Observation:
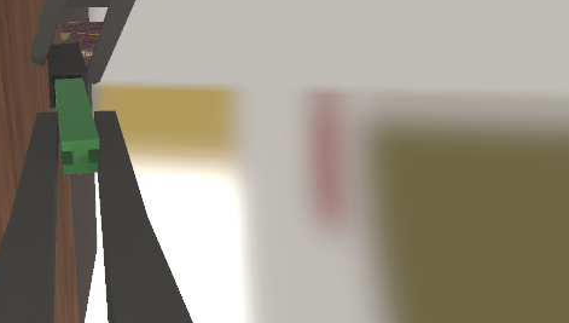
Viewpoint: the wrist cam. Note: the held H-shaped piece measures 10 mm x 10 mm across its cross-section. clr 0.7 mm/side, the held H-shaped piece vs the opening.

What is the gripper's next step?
It's lined up and straight, so guide it straight in.

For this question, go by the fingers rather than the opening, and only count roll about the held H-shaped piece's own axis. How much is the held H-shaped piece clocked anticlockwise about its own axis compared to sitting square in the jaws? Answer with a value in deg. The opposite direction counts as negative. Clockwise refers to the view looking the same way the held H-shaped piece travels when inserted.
0

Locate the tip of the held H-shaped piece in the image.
(69, 91)

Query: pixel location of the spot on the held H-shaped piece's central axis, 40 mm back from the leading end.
(79, 148)

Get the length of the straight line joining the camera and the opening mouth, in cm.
15.2 cm

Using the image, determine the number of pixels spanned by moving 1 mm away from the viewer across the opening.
2.5

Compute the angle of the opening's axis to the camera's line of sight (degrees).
23°

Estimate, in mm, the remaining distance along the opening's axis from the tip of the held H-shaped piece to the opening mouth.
3 mm

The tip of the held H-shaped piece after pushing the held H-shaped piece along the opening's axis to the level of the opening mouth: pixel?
(68, 88)

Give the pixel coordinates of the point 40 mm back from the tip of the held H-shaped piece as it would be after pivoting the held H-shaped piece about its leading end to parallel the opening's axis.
(79, 148)
